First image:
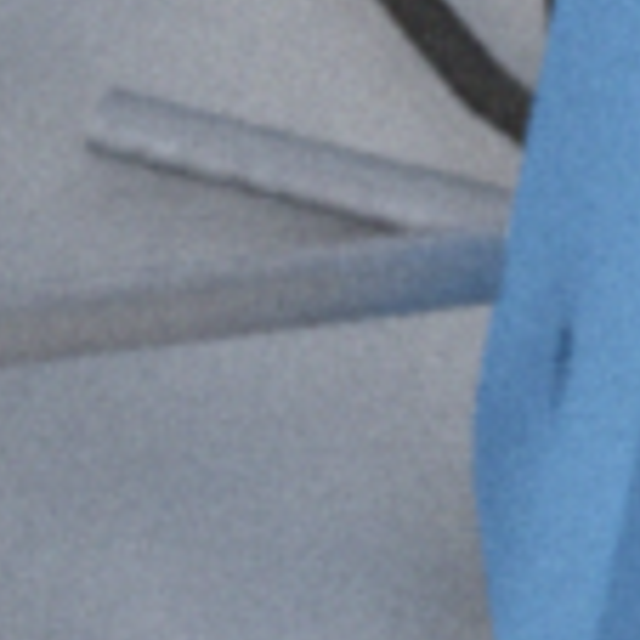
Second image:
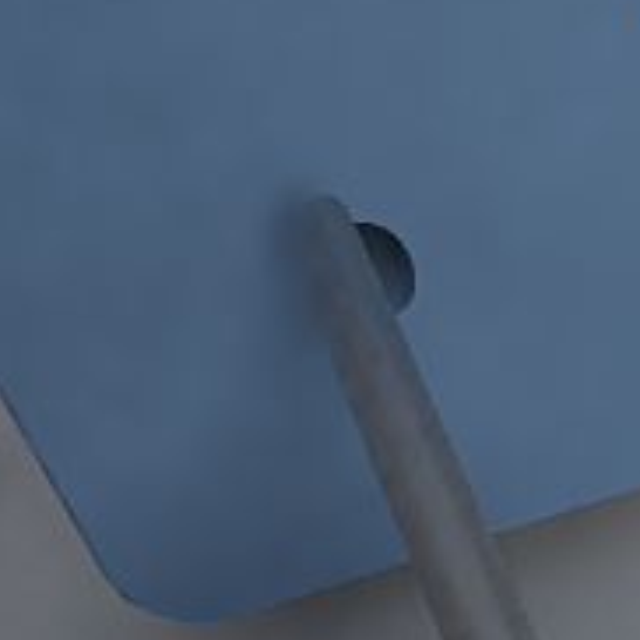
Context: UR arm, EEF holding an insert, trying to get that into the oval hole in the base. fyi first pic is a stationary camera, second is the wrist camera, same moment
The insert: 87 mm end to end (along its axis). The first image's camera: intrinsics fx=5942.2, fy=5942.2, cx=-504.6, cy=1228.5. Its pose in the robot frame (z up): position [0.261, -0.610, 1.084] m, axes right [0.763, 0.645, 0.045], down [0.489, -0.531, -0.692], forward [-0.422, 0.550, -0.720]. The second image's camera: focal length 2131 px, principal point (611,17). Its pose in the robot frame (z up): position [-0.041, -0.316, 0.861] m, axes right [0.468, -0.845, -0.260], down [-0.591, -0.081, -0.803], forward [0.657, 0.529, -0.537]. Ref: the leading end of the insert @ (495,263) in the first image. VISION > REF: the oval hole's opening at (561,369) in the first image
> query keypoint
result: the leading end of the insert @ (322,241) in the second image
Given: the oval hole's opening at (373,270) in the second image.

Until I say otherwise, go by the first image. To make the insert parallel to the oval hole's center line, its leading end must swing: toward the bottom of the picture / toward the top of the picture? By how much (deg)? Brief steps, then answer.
Leading end at (495,263)
30 mm back along its center line: (178,303)
If it were straight, that would be at (172,246)
The difference has a component of 57.5 px toward the bottom of the picture
At about 10.98 px/mm, that's 57.5 / 10.98 = 5.2 mm
Its rear end leans asin(5.2 / 30) = 10° that way, so its leading end points toward the top of the picture
Final answer: Down, 10°
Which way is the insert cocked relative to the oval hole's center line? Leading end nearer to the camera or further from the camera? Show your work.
If it were straight, the insert would be seen about 80° from end-on
It's seen about 75° from end-on
Its rear end leans 80 - 75 = 5° nearer to the camera, so its leading end points further from the camera
Final answer: Further
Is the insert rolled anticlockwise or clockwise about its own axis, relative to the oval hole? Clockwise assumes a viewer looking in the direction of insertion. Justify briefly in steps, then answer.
Across its leading end, its midline runs from (487,239) to (502,288)
Matched to the oval hole, that would run from (486,244) to (503,282)
So it's rolled about 15° clockwise
Final answer: Clockwise
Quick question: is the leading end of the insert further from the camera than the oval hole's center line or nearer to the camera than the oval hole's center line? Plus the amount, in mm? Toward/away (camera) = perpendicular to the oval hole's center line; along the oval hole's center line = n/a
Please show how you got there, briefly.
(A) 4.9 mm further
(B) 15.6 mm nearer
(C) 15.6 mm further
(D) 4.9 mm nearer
The first image: leading end at (495,263), oval hole at (561,369)
The second image: leading end at (322,241), oval hole at (373,270)
Let g be the gap along the axis, d the offset away from the first image's camera, and s the offset downward in the first image
s ≈ -9.4 mm
In the first image it looks 6.8 mm out along the axis: 0.98 g + 0.18 d = 6.8
In the second image it looks -4.1 mm across the axis (right is positive): -0.64 d + 0.77 s = -4.1
Solving: g = 7.8 mm, d = -4.9 mm
Final answer: D
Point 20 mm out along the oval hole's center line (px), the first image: (348,357)
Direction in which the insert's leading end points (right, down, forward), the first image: [0.99, -0.14, 0.08]
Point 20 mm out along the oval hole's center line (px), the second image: (389,417)
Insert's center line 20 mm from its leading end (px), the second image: (385,392)
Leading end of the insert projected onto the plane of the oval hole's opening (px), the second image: (318,188)
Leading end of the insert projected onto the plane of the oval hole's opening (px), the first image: (579,267)
